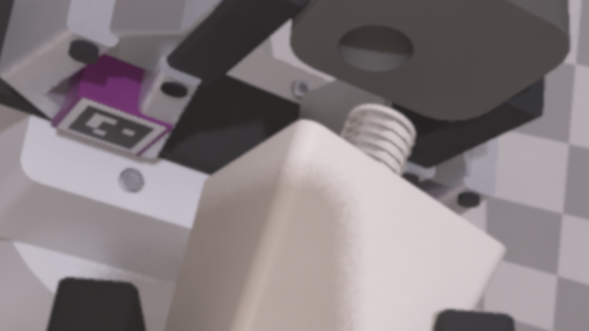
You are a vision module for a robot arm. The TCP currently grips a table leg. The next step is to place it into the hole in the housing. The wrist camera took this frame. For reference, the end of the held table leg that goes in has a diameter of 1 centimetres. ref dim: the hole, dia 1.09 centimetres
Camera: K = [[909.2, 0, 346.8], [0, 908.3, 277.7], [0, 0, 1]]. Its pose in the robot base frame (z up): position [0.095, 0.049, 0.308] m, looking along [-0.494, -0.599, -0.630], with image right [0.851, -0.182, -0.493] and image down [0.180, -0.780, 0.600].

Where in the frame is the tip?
(383, 124)
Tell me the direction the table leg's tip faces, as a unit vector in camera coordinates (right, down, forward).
[0.33, -0.87, 0.35]
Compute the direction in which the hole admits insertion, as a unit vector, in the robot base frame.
[-0.30, 0.49, -0.82]
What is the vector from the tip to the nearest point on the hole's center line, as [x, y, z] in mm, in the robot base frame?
[-0.9, 1.5, 1.2]
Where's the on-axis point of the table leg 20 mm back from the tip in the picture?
(334, 247)
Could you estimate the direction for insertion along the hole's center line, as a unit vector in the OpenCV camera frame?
[0.06, -0.93, 0.37]
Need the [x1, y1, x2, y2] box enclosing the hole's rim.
[338, 25, 413, 71]
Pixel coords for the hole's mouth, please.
(375, 49)
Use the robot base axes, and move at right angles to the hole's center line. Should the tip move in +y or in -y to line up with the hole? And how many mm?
+y, 1 mm
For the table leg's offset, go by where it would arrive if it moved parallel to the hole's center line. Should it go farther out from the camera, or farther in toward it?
Farther in toward the camera, 1 mm.
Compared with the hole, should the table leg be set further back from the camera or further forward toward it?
Further forward
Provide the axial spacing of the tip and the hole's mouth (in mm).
11 mm
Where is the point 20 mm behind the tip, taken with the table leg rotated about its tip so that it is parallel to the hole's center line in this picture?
(376, 255)
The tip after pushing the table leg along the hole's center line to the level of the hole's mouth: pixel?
(386, 55)
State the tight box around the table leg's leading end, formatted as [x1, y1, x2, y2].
[350, 102, 416, 144]
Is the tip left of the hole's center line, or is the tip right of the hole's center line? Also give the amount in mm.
Right, 2 mm
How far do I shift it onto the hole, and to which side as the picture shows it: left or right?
2 mm to the left
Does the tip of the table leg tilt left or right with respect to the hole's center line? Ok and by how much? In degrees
Right, 16 degrees
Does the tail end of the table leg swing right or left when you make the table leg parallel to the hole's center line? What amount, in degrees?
Right, 16 degrees
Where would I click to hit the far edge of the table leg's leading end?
(382, 141)
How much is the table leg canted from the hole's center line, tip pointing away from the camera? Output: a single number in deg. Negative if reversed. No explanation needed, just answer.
0
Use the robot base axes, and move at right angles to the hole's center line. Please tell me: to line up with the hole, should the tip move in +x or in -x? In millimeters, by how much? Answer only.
-x, 1 mm
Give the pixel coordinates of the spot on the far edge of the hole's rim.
(374, 71)
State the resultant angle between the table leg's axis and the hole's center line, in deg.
16 degrees
